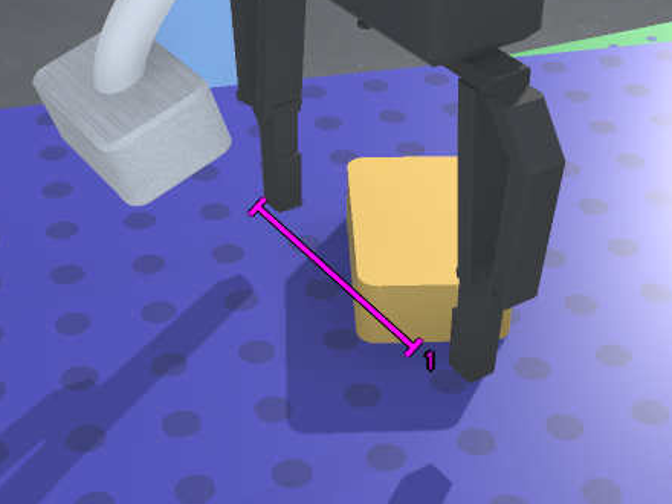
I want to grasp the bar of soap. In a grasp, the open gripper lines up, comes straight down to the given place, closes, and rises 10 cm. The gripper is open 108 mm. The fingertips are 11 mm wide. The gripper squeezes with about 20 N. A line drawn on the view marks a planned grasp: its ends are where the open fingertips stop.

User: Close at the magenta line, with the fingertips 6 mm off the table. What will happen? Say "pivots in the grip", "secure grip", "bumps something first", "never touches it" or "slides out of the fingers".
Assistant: slides out of the fingers
